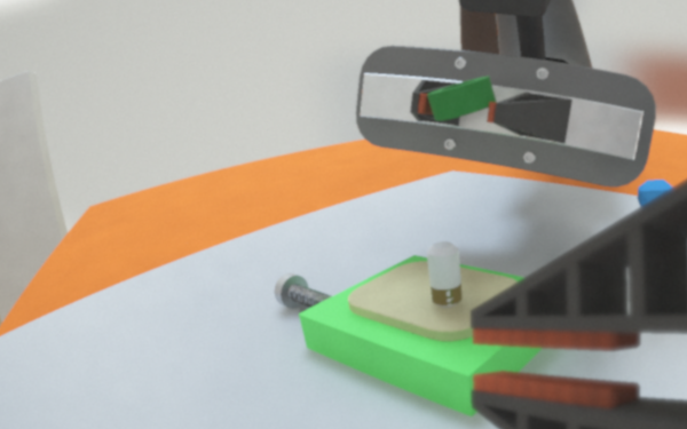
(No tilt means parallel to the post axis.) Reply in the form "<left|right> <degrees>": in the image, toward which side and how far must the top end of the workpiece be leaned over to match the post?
right 12.9

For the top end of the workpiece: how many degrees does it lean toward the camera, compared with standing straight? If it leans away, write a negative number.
+2.0°

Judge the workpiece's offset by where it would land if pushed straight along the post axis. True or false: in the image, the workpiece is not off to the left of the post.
True

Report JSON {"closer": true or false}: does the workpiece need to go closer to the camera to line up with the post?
{"closer": true}

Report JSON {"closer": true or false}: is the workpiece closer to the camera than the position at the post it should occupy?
{"closer": false}

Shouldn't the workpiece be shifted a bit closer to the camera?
Yes
